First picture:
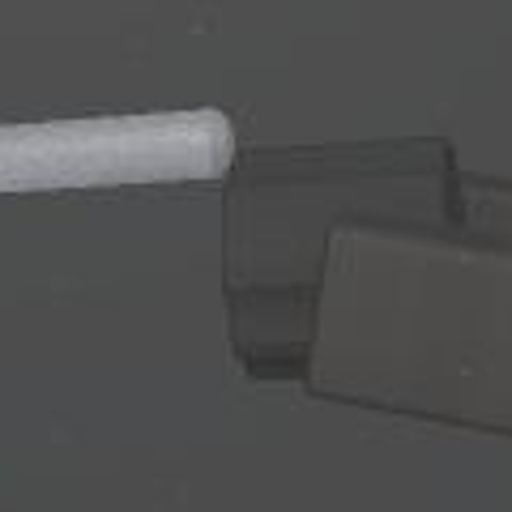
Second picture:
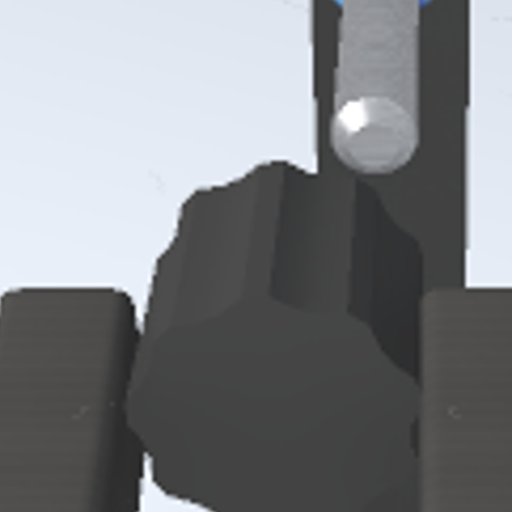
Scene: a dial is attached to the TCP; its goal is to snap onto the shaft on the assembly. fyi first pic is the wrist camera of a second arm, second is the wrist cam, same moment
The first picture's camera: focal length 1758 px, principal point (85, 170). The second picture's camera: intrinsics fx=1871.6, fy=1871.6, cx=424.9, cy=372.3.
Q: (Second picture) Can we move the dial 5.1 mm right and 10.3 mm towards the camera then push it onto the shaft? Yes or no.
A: Yes. It's already straight, so go ahead.

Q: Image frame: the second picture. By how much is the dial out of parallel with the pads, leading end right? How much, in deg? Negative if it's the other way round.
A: 0.0
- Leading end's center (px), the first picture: (246, 265)
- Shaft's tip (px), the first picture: (230, 141)
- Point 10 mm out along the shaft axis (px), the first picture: (345, 133)
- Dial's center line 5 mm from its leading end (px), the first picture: (305, 261)
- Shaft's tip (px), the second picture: (373, 144)
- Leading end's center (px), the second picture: (291, 276)
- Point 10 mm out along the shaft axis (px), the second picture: (370, 218)
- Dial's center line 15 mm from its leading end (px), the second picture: (278, 400)
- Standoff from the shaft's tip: 1.7 mm
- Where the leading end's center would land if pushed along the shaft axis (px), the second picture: (292, 264)
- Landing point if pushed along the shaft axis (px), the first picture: (226, 266)

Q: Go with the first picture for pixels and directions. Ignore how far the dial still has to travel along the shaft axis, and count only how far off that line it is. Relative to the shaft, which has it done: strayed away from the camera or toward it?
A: toward

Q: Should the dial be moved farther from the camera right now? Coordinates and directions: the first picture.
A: Yes
